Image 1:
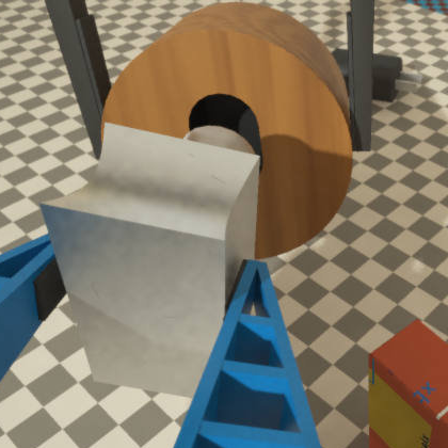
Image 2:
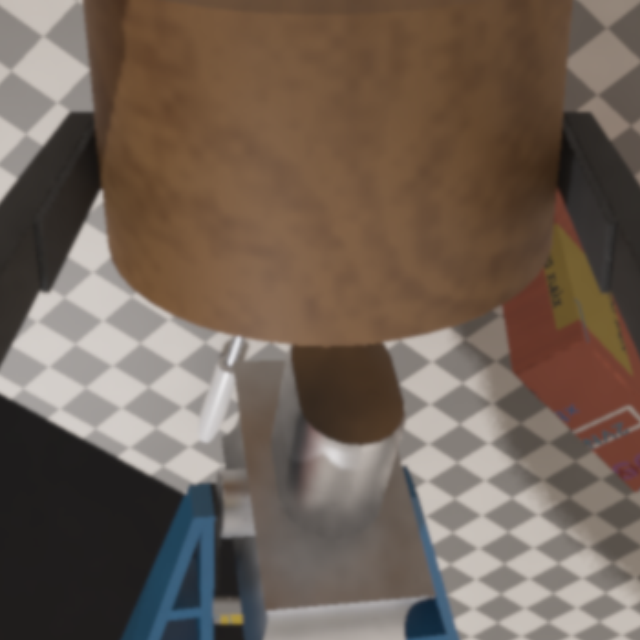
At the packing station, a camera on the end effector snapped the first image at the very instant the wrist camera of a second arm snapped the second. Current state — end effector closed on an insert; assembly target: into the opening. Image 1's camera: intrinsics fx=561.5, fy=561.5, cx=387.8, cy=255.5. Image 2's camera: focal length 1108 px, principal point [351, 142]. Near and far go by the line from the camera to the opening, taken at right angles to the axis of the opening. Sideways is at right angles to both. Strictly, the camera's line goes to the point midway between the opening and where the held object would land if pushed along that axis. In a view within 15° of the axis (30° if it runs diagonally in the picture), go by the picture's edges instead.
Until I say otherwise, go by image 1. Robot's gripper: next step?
Swing the insert's tail end 2.4 deg to the right and 15.1 deg toward the viewer, pivoting on its tip. Twist it 11.7 deg anticlockwise, as seen from its tail end. Shift the insert 2 mm to the left and 4 mm away from the viewer. Then push it straight in.
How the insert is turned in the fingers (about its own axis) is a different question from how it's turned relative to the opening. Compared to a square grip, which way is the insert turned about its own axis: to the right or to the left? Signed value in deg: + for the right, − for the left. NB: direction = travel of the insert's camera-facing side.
0.0
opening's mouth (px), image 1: [226, 143]
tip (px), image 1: [221, 172]
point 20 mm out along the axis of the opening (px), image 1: [215, 169]
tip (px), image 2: [346, 380]
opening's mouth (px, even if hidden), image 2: [327, 234]
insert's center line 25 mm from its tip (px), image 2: [326, 466]
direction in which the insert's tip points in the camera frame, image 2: [0.16, -0.79, -0.59]
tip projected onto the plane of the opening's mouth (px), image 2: [346, 242]
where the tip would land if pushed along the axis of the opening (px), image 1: [236, 134]
